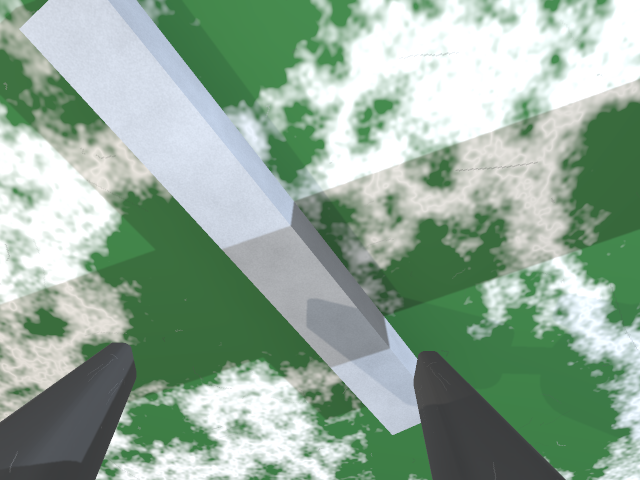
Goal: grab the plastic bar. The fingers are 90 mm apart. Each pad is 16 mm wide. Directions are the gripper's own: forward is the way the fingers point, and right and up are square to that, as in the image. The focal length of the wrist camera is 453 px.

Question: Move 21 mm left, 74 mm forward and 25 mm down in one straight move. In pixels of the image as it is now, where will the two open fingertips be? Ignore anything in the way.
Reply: (153, 289) and (337, 294)

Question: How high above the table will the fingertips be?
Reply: 11 mm

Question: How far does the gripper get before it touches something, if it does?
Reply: About 66 mm

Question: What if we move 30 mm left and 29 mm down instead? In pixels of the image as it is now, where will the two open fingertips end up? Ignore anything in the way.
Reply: (60, 419) and (319, 425)

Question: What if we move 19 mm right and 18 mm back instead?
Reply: (180, 406) and (493, 413)

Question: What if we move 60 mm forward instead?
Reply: (183, 261) and (390, 267)

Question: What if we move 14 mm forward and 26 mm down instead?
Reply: (158, 385) and (399, 391)

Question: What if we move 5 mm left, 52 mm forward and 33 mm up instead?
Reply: (154, 198) and (388, 206)

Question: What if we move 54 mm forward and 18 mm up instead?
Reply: (174, 229) and (397, 237)
